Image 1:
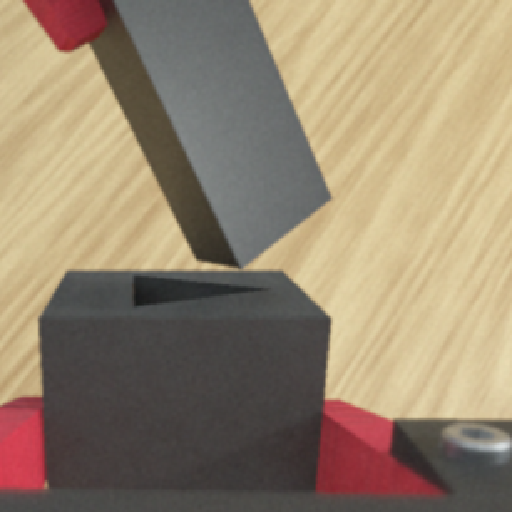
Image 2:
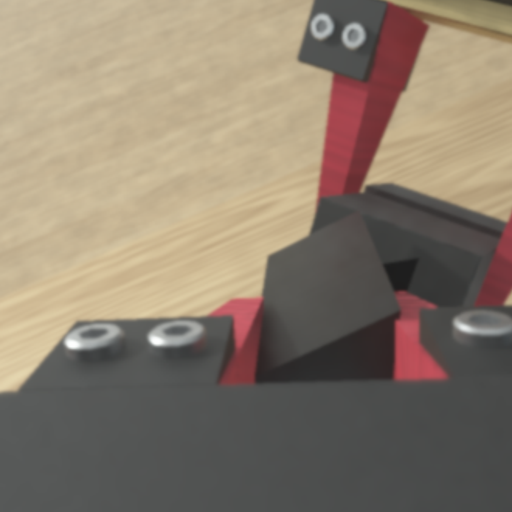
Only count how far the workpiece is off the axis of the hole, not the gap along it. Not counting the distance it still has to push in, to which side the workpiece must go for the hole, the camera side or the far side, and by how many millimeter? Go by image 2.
To the camera side, 3.3 mm.
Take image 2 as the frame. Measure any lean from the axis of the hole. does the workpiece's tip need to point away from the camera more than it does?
no
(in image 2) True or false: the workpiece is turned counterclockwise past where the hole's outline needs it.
True
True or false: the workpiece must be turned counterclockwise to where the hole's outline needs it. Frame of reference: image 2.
False
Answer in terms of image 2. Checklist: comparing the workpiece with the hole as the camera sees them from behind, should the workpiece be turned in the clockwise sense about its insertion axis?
Yes
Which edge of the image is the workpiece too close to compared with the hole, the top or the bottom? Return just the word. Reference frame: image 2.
top
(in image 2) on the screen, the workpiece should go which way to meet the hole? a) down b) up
a
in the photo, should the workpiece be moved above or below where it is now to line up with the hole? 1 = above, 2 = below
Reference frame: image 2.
2
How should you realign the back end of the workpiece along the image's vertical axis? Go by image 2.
Tilt it up
